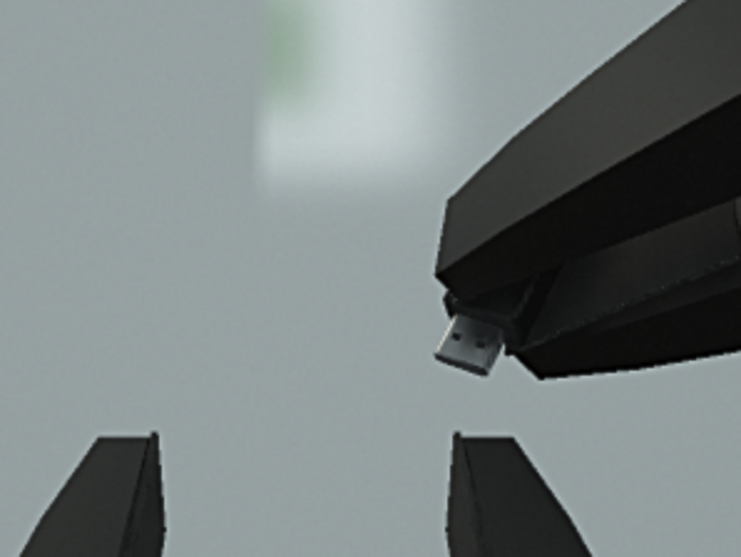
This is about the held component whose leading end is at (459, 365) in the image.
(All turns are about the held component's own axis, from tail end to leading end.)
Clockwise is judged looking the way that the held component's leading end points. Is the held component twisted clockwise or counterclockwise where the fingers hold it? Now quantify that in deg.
30 degrees counterclockwise
